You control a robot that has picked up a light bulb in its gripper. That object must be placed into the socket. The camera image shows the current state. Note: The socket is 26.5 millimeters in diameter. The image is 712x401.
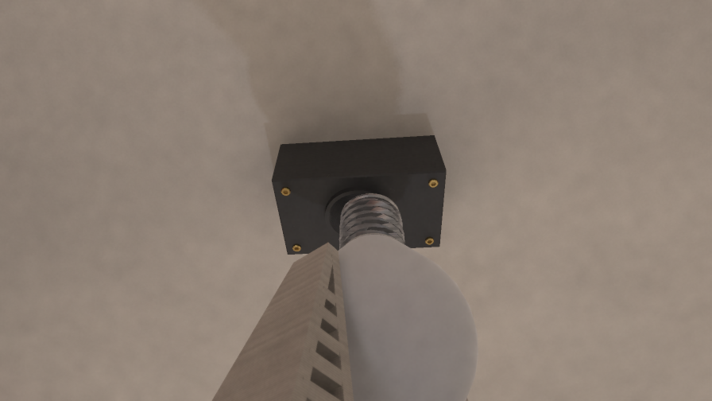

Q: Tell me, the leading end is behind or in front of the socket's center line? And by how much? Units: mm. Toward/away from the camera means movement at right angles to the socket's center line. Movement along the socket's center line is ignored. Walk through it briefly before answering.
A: Leading end at (370, 216), socket at (357, 217)
Gap along the axis ≈ 9.8 mm
Pushed straight in, it lands at (369, 202)
Its miss has a component of 14.6 px toward the viewer
Scale that way ≈ 1.75 px/mm
Offset = 14.6 / 1.75 = 8.3 mm
So: in front, 8.3 mm
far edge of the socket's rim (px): (359, 238)
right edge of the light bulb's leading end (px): (398, 214)
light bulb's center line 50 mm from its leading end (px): (376, 313)
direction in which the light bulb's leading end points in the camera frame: [-0.01, -0.60, 0.80]
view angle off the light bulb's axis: 40 degrees
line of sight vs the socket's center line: 40 degrees
